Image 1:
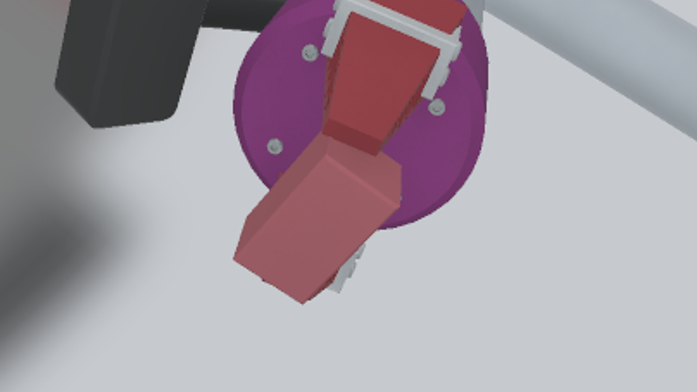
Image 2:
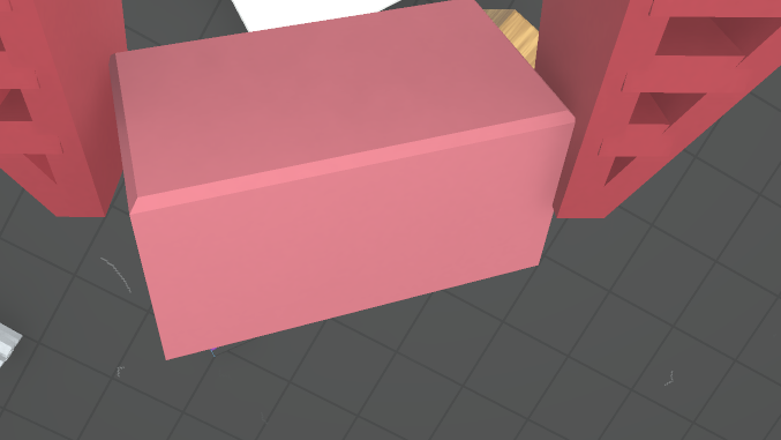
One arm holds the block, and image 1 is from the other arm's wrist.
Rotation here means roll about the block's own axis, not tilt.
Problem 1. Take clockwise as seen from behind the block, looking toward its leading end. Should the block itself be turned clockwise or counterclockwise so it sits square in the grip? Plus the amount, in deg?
clockwise, 17.1°
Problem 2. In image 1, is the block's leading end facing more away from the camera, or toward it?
toward
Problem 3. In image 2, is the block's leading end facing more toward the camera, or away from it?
away
